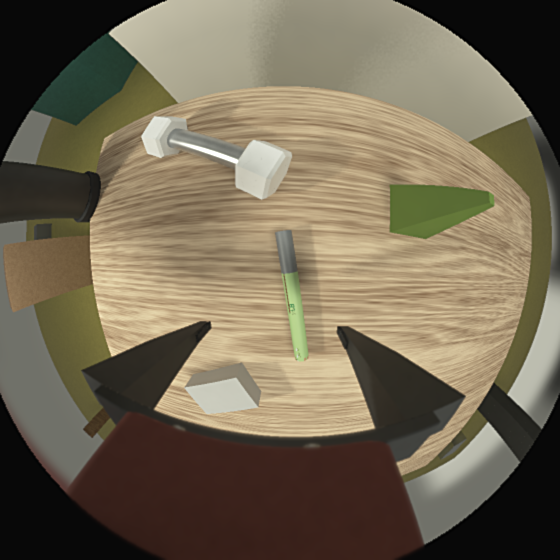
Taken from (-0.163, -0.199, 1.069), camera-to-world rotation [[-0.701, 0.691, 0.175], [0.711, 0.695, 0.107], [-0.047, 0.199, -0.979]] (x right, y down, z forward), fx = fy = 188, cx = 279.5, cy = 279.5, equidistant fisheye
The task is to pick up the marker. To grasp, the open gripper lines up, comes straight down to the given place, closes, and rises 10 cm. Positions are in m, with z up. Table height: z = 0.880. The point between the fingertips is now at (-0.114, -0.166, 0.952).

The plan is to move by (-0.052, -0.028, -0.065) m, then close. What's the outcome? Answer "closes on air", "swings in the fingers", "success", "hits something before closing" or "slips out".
success

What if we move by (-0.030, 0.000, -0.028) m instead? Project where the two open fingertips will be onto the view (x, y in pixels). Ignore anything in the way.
(246, 287) and (355, 289)

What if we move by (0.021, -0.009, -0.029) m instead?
(203, 318) and (303, 323)
